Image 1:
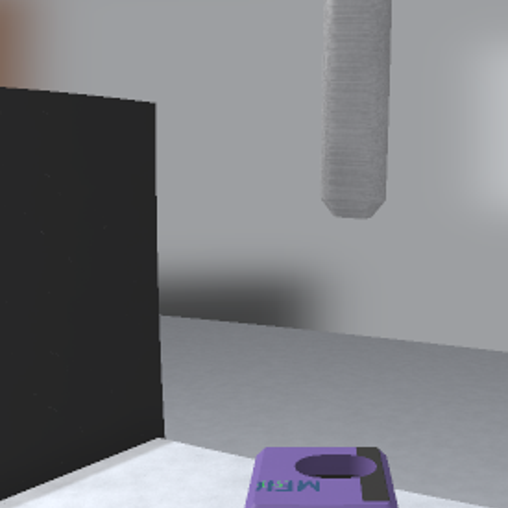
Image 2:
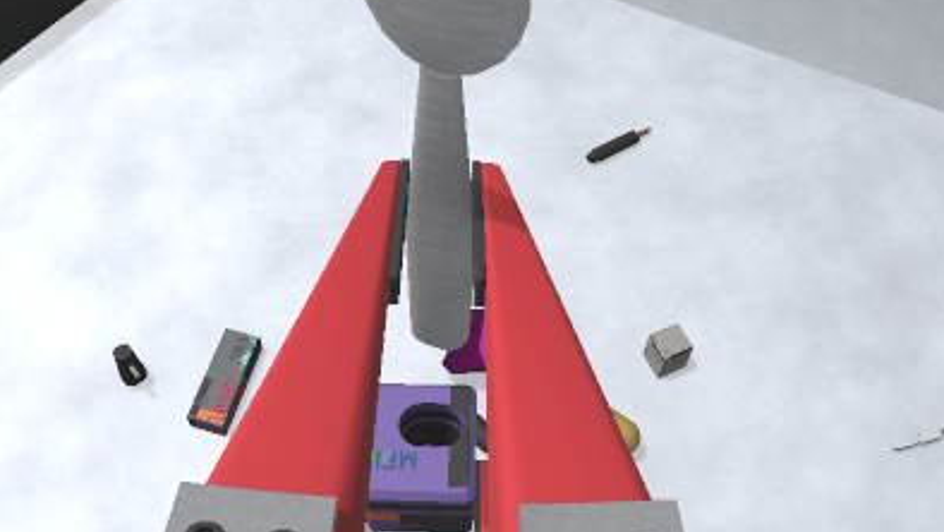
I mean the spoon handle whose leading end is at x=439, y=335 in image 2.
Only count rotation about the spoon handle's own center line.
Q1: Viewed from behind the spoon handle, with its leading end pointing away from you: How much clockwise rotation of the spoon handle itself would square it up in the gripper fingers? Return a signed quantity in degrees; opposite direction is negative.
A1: -19.6

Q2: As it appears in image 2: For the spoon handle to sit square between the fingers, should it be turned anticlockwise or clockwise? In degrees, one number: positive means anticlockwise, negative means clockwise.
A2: 19.6

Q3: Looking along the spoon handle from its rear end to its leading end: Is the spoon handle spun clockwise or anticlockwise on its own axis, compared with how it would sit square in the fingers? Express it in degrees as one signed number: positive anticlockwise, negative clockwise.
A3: -19.6
